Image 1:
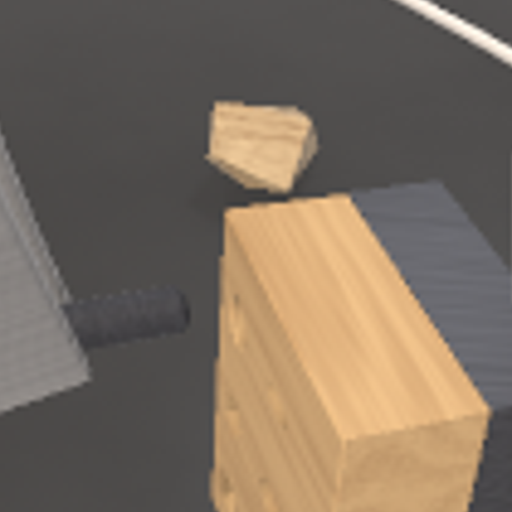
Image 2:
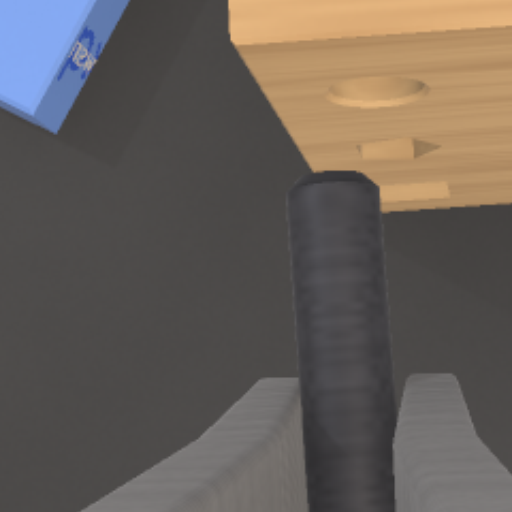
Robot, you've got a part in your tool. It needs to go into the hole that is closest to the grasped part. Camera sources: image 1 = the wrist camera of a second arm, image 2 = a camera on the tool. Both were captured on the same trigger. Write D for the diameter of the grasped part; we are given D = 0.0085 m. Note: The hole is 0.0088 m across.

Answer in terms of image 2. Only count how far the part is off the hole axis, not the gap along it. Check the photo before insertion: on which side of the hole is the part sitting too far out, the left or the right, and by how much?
The left, 4.6 mm
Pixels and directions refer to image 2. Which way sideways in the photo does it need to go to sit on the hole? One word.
right
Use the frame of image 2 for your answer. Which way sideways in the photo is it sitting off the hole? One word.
left
